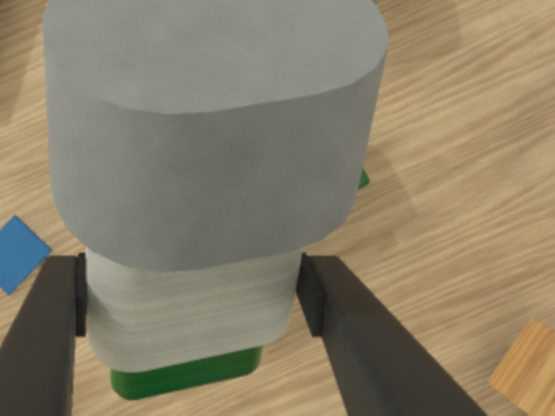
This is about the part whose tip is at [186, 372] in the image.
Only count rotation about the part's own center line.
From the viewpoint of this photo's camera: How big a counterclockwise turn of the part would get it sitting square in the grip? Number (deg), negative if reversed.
-14
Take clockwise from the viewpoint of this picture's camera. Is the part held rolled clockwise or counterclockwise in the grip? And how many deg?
counterclockwise, 14°
